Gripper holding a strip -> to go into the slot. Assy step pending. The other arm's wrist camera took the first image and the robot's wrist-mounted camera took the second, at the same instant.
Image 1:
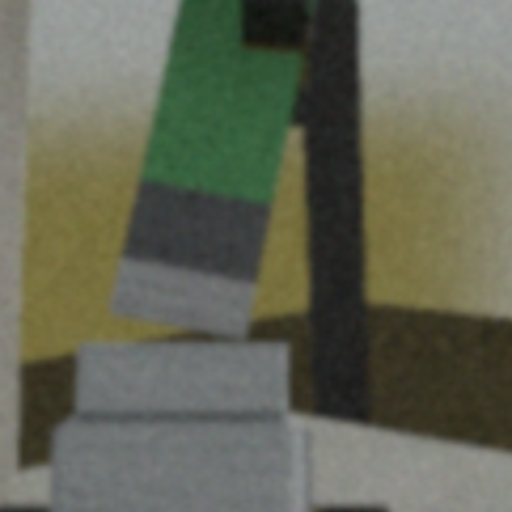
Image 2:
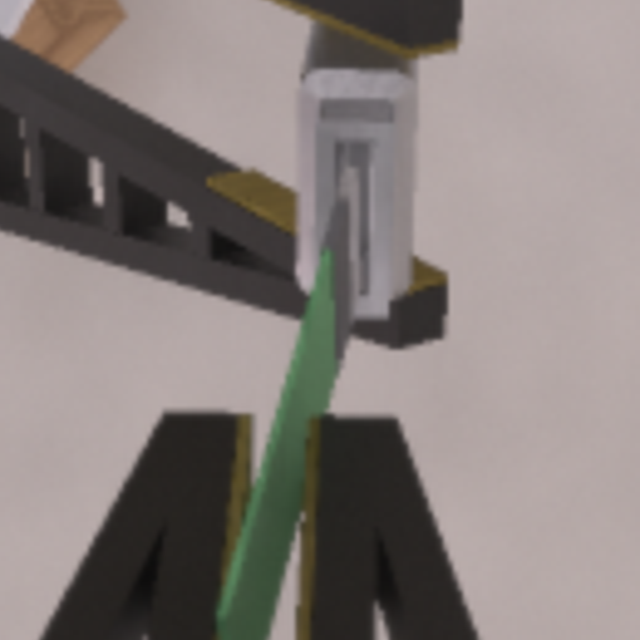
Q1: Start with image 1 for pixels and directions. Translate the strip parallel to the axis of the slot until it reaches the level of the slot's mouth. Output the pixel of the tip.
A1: (176, 360)

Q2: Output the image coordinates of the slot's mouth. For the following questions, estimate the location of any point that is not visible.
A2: (184, 359)

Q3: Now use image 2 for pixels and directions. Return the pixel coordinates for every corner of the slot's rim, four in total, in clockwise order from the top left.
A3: (339, 144), (370, 145), (366, 296), (336, 295)

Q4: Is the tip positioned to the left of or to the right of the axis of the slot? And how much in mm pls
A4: Right, 0.1 mm

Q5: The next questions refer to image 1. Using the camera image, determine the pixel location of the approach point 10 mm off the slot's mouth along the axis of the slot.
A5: (185, 232)

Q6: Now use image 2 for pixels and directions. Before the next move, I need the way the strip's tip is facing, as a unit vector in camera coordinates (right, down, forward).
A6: [0.13, -0.64, 0.76]

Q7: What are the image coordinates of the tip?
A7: (353, 229)

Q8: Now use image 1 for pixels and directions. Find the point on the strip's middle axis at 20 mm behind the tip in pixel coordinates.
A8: (233, 68)

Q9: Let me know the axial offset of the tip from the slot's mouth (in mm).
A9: 2.7 mm

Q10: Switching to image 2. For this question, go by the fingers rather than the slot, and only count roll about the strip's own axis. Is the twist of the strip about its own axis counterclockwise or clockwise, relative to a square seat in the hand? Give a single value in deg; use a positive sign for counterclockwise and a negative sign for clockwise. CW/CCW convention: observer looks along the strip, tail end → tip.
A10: 2.7

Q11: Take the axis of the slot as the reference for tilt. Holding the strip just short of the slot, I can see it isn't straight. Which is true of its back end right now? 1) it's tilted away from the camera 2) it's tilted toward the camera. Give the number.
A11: 1

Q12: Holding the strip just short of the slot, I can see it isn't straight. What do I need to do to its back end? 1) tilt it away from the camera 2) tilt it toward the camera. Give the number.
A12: 2

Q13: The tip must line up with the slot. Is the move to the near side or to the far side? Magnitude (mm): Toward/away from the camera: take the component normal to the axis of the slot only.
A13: Far side, 0.5 mm

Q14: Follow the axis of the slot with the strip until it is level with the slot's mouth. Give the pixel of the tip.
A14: (354, 214)

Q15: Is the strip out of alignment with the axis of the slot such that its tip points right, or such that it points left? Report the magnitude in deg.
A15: Right, 5.9°

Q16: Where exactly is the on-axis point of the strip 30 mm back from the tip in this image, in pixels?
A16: (273, 522)

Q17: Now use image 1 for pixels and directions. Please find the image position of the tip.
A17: (177, 325)

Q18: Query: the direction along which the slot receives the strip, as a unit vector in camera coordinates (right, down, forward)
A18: [0.01, 0.95, -0.33]

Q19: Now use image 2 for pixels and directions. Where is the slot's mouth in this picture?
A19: (353, 221)

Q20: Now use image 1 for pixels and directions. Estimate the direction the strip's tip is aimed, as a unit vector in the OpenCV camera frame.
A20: [-0.19, 0.96, -0.21]

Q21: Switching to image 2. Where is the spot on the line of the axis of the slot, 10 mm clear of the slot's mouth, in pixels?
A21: (348, 278)

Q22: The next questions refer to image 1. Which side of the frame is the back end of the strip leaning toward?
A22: Right

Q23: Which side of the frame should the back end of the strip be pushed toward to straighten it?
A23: Left
